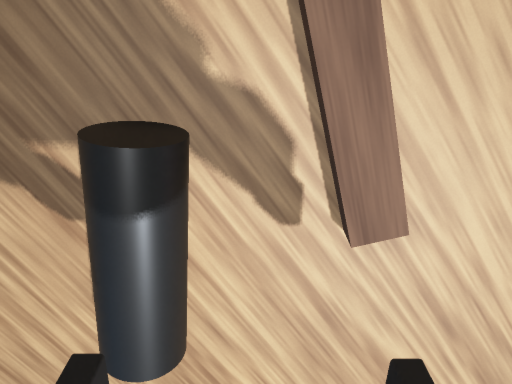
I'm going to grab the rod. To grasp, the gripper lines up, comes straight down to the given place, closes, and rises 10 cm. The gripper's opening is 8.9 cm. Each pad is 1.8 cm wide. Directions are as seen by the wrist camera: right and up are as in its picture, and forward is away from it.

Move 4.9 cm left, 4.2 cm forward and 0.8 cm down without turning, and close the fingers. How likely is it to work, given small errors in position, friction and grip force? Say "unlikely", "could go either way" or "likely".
unlikely

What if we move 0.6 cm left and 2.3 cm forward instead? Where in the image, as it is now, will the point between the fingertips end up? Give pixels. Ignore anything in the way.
(233, 350)

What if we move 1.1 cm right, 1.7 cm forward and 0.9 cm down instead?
(279, 381)
